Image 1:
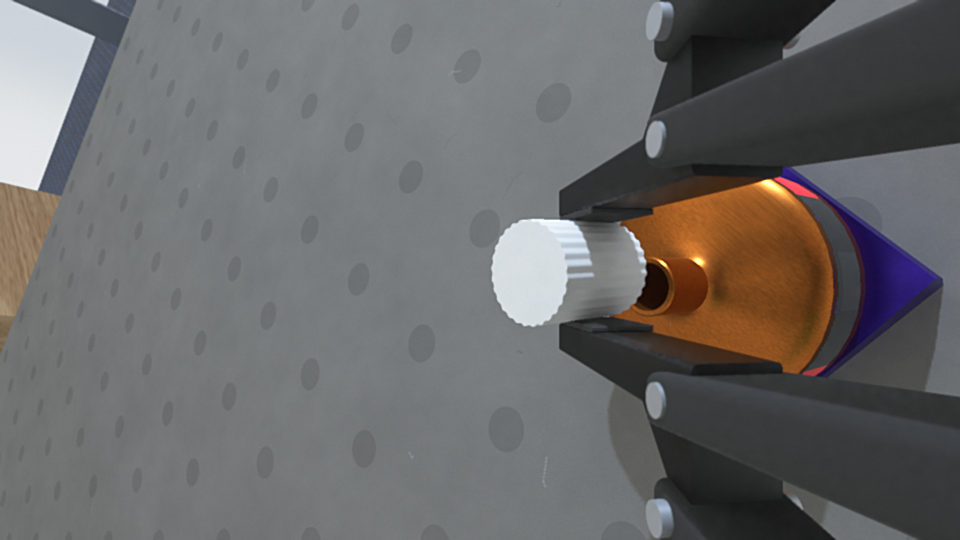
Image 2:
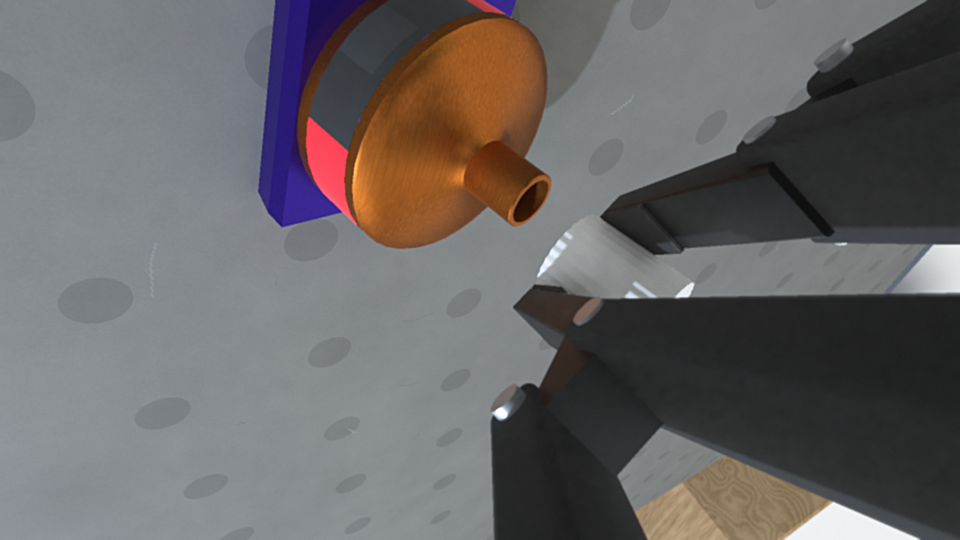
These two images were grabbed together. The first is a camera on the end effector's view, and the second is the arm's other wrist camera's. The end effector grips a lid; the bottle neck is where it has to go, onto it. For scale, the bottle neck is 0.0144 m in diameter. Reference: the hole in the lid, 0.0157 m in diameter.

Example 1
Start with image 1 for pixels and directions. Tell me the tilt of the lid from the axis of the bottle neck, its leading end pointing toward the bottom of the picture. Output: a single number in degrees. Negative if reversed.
-2
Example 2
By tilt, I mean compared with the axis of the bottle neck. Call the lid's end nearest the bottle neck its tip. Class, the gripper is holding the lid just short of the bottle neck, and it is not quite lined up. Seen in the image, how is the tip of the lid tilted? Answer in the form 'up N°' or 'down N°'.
up 2°
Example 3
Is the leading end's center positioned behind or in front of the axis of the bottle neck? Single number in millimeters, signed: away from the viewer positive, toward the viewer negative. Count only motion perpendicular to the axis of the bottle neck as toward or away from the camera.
0.3
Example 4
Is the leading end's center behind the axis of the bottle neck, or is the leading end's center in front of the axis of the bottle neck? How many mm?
0.3 mm behind
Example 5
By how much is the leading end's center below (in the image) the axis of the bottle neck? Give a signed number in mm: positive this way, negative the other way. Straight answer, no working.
-4.3
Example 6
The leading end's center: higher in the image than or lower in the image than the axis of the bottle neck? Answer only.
higher
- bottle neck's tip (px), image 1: [647, 286]
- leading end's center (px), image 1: [605, 268]
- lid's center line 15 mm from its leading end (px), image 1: [560, 271]
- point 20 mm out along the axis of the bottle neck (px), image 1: [594, 288]
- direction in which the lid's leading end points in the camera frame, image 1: [0.76, -0.03, 0.64]
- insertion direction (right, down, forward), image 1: [0.77, 0.00, 0.64]
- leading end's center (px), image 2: [567, 254]
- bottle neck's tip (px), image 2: [531, 201]
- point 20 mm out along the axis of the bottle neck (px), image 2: [596, 252]
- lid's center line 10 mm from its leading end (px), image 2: [603, 281]
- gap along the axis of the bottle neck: 15.3 mm
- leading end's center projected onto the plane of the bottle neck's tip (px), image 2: [518, 215]
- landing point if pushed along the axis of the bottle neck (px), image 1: [645, 268]
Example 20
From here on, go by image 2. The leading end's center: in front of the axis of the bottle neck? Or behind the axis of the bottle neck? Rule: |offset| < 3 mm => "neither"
neither
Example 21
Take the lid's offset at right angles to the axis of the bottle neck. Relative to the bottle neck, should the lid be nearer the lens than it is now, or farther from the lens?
Farther
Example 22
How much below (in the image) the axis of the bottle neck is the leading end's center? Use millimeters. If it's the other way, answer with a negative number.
4.3
